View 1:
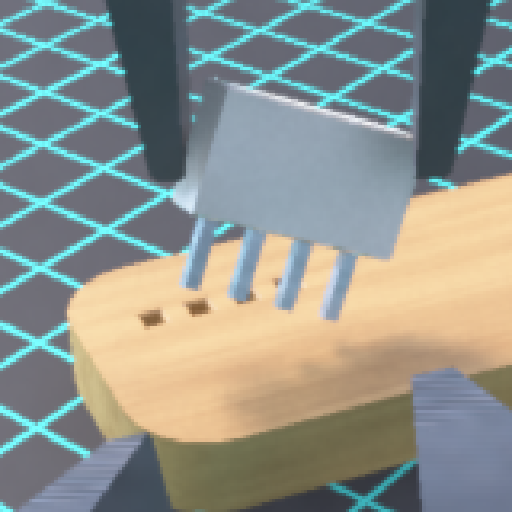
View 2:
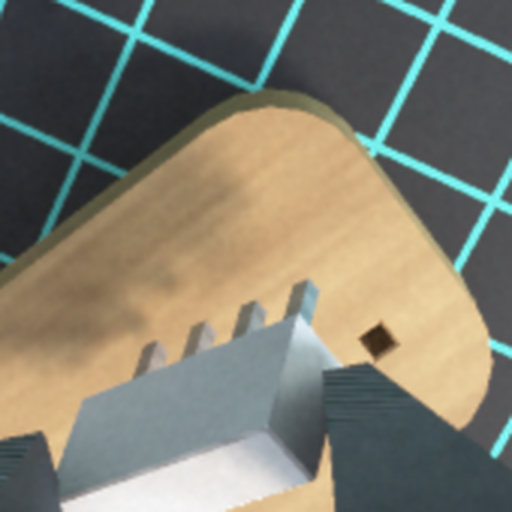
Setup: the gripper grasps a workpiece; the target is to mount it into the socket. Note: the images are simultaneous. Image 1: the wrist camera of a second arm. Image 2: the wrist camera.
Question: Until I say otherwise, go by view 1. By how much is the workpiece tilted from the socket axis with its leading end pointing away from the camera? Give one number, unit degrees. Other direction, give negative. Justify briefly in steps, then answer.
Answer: If it were straight, the workpiece would be seen about 58° from end-on
It's seen about 81° from end-on
Its back end leans 81 - 58 = 23° away from the camera, so its leading end points toward the camera
Final answer: -23
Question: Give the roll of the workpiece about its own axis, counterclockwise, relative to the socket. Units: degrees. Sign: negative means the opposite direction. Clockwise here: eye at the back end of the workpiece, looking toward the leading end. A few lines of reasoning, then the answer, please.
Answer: Across its leading end, its midline runs from [181, 286] to [334, 320]
Matched to the socket, that would run from [183, 287] to [332, 318]
So it's rolled about 4° clockwise
Final answer: -4
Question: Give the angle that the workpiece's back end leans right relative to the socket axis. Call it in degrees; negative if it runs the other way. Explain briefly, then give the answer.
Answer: Leading end at [259, 303]
10 mm back along its center line: [289, 204]
If it were straight, that would be at [257, 212]
The difference has a component of 33.9 px right
At about 10.57 px/mm, that's 33.9 / 10.57 = 3.2 mm
Its back end leans asin(3.2 / 10) = 19° that way, so its leading end points left
Final answer: 19
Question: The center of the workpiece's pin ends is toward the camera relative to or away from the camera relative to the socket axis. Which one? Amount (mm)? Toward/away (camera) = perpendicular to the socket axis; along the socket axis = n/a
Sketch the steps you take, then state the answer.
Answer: View 1: leading end at [259, 303], socket at [222, 300]
View 2: leading end at [229, 319], socket at [302, 393]
Let g be the gap along the axis, d the offset away from view 1's camera, and s the offset to the right in view 1
s ≈ 3.7 mm
In view 1 it looks -0.4 mm out along the axis: 0.85 g + 0.53 d - 0.01 s = -0.4
In view 2 it looks -6.6 mm out along the axis: 0.33 g + 0.93 d + 0.14 s = -6.6
Solving: g = 5.6 mm, d = -9.6 mm
Final answer: 9.6 mm toward
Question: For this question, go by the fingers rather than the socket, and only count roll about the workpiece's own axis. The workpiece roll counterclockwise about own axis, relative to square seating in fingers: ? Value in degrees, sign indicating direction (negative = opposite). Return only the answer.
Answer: 24
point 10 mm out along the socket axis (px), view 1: [218, 216]
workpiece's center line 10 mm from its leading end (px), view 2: [201, 406]
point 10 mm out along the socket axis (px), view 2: [307, 435]
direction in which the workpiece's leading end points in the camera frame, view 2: [0.26, -0.73, 0.63]
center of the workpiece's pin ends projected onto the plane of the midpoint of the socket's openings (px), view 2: [229, 299]
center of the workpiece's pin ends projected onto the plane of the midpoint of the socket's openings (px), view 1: [261, 351]
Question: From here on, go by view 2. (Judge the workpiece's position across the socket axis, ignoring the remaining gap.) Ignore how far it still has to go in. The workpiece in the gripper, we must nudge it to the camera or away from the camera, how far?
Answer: Away from the camera, 8.7 mm.
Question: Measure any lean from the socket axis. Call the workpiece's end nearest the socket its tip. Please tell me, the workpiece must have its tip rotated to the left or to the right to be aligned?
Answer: To the left.
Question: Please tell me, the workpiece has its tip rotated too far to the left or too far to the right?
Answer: Too far to the right.
